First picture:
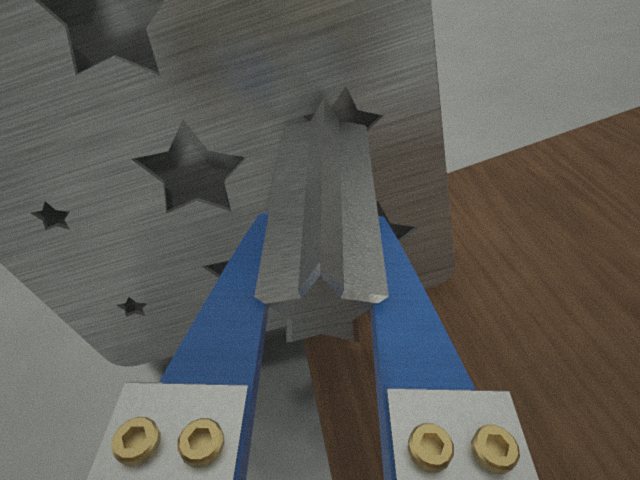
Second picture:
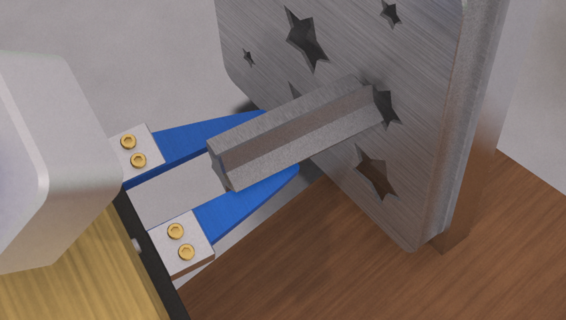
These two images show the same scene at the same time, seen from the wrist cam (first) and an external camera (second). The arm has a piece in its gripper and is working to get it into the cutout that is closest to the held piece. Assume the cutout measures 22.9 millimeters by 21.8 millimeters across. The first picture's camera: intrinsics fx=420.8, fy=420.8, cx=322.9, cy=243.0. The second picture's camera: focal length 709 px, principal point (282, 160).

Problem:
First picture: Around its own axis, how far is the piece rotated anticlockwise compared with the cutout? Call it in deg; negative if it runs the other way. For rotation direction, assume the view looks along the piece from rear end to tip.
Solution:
4.0
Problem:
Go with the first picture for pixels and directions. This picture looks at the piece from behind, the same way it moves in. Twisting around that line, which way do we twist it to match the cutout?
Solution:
Clockwise.
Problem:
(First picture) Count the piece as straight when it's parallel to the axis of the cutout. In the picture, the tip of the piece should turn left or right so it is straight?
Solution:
left
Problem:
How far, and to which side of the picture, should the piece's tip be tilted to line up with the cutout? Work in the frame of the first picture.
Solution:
7.4° to the left
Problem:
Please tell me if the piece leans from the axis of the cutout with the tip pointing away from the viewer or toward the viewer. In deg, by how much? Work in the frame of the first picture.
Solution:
toward, 0.5°
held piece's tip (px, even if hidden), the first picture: (325, 136)
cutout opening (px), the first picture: (342, 128)
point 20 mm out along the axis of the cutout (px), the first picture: (354, 163)
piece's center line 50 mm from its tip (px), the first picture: (322, 263)
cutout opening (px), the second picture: (381, 106)
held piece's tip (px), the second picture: (367, 100)
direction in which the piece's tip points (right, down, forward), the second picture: [0.87, -0.42, 0.26]
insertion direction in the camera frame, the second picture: [0.80, -0.50, 0.34]
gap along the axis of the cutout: 2 mm
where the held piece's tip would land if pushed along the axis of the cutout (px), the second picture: (371, 97)
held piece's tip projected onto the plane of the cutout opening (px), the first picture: (324, 133)
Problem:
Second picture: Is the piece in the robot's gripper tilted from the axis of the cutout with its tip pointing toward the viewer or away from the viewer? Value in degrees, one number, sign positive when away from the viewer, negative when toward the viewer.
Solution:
-4.5
